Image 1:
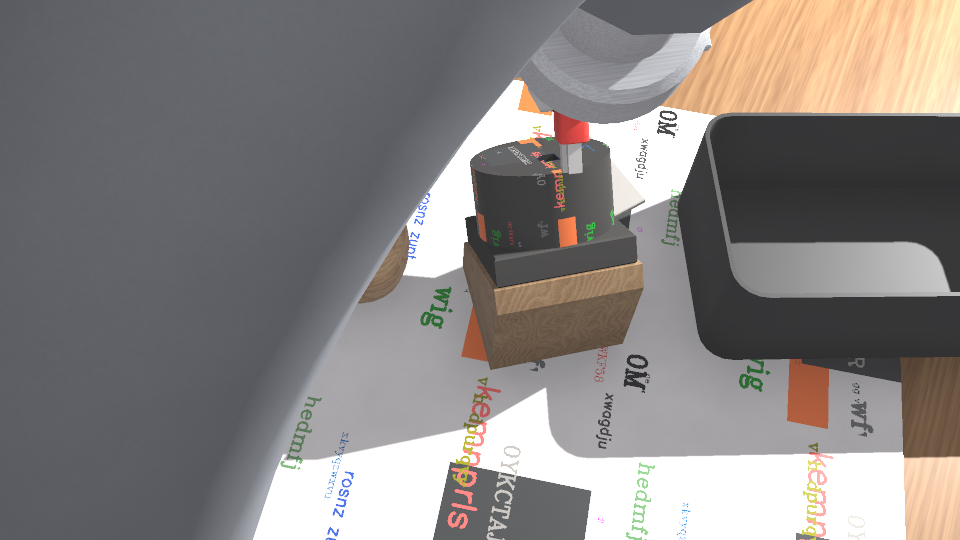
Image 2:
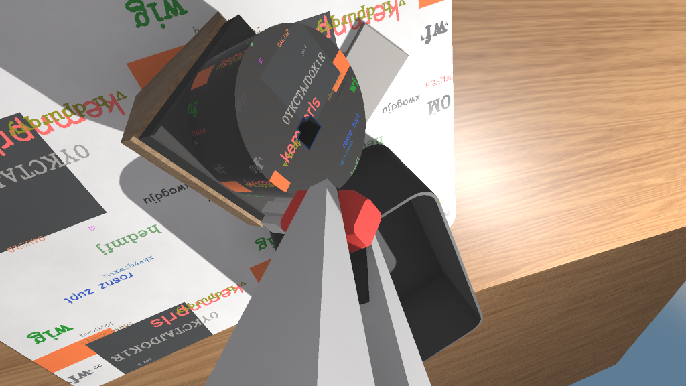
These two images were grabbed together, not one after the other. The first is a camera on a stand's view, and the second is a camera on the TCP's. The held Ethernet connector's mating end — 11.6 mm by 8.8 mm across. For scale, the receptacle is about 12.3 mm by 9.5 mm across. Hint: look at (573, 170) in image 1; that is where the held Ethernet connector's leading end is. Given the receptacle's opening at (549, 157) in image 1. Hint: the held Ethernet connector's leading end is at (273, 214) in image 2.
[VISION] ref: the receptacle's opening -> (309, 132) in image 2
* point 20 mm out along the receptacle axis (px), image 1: (546, 119)
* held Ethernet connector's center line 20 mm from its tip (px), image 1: (571, 130)
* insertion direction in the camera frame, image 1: [0.11, 0.92, 0.37]
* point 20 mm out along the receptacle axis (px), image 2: (343, 126)
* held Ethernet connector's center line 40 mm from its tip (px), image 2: (355, 221)
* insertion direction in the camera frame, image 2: [-0.73, -0.01, 0.68]
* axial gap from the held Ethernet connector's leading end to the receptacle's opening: 3 mm
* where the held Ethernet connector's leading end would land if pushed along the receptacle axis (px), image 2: (268, 214)
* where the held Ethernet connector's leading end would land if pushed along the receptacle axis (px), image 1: (573, 177)
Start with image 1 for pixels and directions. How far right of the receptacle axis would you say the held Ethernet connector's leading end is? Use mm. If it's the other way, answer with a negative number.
11
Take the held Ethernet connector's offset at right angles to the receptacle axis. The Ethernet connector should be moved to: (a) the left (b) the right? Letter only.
a
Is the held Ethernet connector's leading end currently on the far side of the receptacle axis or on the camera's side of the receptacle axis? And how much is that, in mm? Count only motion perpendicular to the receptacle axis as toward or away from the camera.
camera's side, 39 mm
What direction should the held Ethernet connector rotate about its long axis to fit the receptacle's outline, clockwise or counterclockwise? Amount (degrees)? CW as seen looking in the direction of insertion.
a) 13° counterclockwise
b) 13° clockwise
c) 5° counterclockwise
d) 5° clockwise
c
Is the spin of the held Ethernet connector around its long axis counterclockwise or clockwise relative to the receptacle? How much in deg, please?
clockwise, 5°
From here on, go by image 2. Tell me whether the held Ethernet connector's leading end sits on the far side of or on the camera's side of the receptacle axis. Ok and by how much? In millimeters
camera's side, 24 mm
